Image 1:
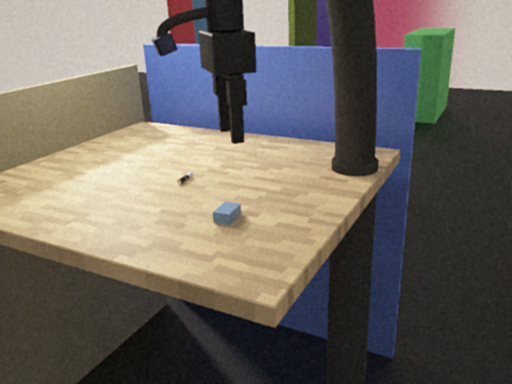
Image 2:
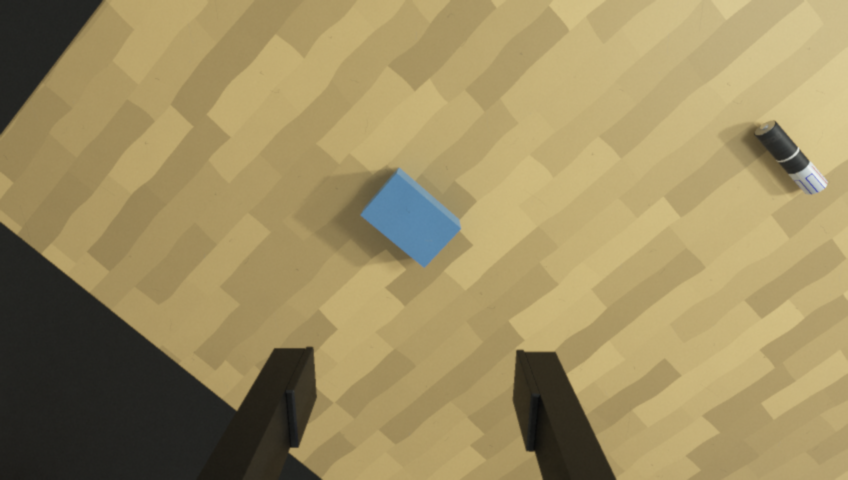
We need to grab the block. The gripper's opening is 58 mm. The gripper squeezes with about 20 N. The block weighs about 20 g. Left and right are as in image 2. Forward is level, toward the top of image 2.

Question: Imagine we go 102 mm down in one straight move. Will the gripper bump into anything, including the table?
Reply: No
